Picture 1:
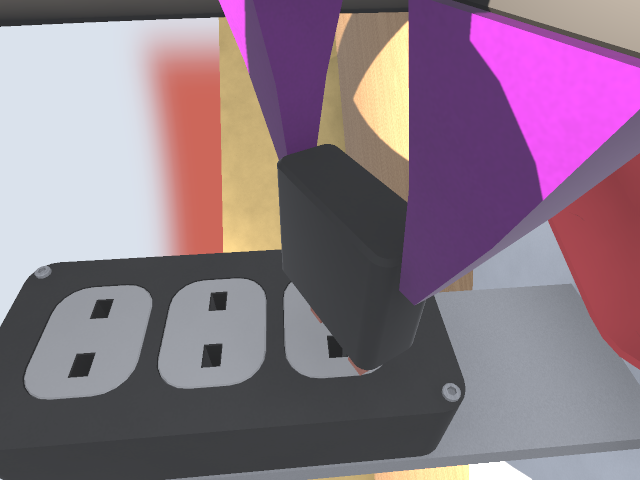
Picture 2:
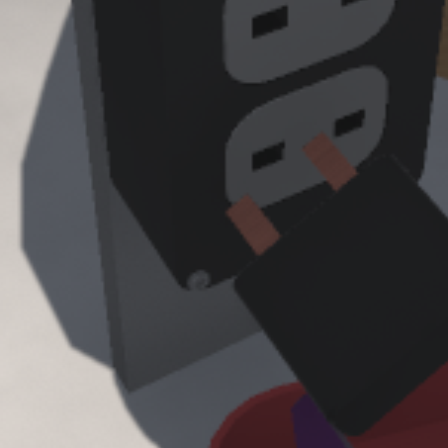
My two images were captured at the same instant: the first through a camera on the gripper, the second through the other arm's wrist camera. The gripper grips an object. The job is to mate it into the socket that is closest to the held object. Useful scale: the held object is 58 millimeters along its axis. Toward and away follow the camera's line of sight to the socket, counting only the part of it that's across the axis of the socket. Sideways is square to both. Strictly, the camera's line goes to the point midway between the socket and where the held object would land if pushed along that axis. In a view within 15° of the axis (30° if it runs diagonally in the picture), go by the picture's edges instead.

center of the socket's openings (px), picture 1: (333, 318)
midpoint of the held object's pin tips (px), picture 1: (338, 339)
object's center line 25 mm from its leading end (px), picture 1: (343, 288)
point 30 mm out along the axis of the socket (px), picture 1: (336, 260)
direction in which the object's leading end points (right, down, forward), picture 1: [-0.02, 0.73, 0.68]
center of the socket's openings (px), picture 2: (309, 139)
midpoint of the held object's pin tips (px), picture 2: (276, 173)
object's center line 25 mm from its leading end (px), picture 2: (336, 248)
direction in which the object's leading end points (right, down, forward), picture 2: [-0.57, -0.59, 0.57]
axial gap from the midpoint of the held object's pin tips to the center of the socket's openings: 5 mm
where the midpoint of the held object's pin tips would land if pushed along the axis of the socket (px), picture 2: (265, 158)
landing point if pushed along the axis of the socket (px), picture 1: (338, 348)
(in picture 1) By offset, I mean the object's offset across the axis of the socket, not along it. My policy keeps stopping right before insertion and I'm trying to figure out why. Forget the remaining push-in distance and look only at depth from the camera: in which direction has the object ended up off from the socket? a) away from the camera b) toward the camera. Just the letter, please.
b
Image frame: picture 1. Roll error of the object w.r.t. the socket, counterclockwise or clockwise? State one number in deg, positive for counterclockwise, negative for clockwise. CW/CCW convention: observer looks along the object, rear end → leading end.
27
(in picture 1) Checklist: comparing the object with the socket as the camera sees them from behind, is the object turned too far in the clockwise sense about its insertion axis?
No
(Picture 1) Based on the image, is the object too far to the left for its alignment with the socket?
No
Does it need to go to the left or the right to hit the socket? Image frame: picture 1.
left
